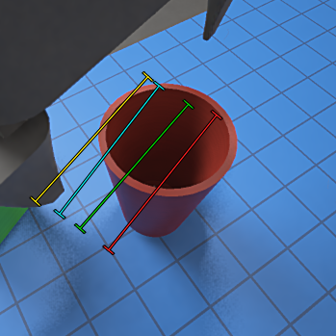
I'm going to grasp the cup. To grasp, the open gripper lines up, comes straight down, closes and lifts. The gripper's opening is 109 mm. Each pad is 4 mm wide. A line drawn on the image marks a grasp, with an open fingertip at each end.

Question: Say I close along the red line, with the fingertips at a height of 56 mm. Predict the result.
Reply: It's held firmly, and lifts cleanly.
